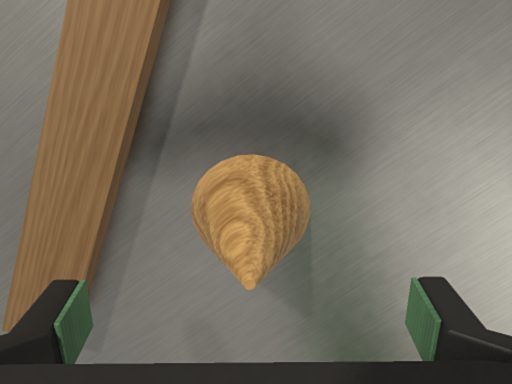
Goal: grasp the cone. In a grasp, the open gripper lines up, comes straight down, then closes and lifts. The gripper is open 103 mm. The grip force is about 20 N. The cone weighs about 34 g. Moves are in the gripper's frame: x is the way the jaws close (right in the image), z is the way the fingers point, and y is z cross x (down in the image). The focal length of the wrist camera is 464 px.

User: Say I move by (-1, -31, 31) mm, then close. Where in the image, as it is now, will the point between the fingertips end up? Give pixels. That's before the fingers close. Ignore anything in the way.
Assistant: (246, 178)

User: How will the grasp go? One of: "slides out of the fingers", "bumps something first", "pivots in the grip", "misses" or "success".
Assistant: misses

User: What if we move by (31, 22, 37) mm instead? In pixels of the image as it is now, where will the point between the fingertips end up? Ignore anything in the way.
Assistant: (325, 291)
